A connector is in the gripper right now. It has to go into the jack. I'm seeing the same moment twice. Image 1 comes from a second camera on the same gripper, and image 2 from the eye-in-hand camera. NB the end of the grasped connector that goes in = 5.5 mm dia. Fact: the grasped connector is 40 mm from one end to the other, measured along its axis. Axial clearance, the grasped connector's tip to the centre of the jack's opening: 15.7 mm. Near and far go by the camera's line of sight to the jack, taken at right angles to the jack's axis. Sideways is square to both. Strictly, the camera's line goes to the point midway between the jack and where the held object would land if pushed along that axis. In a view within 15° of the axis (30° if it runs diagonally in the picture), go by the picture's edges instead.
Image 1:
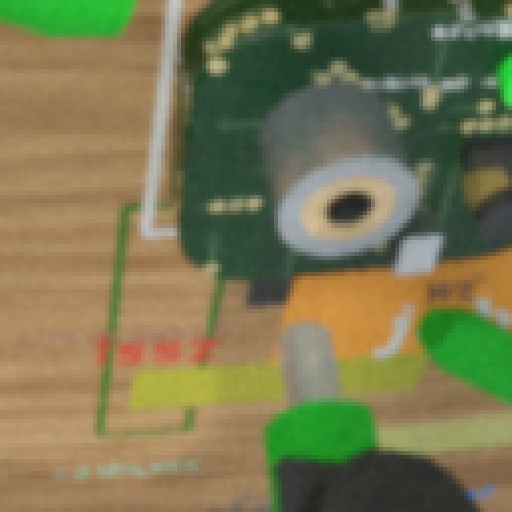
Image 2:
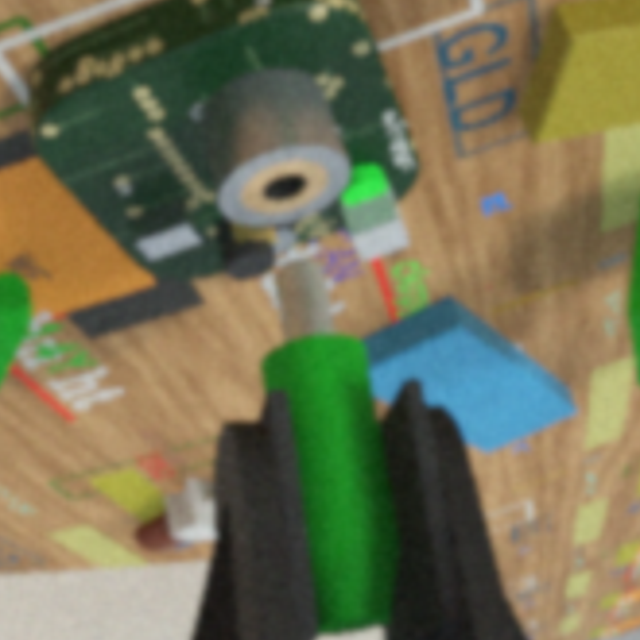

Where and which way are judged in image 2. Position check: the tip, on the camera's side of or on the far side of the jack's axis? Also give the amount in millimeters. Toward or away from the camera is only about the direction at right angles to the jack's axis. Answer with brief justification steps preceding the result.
Image 2: tip at (297, 267), jack at (285, 187)
Image 1: tip at (302, 329), jack at (349, 208)
Let g be the gap along the axis, d the offset away from image 2's camera, and s the offset to the right in image 2
s ≈ -1.1 mm
In image 2 it looks 8.7 mm out along the axis: 0.85 g + 0.53 d = 8.7
In image 1 it looks -8.3 mm across the axis (right is positive): 0.88 d + 0.47 s = -8.3
Solving: g = 15.7 mm, d = -8.8 mm
=> camera's side, 8.8 mm
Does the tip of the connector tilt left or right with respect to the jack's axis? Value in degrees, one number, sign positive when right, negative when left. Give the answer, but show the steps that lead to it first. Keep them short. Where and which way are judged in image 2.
Tip at (297, 267)
30 mm back along its center line: (339, 532)
If it were straight, that would be at (366, 528)
The difference has a component of 26.7 px left
At about 10.46 px/mm, that's 26.7 / 10.46 = 2.6 mm
Its tail end leans asin(2.6 / 30) = 5° that way, so its tip points right
=> 5
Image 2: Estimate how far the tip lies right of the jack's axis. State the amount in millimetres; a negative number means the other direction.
-1.1
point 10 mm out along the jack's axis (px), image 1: (370, 278)
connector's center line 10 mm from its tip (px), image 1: (317, 416)
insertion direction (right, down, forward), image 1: [-0.05, -0.72, 0.70]
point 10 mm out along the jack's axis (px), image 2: (305, 256)
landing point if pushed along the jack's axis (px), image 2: (264, 151)
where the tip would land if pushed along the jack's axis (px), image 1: (273, 214)
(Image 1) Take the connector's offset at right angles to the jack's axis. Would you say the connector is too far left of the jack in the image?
Yes
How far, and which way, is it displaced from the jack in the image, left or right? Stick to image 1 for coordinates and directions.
8.4 mm left
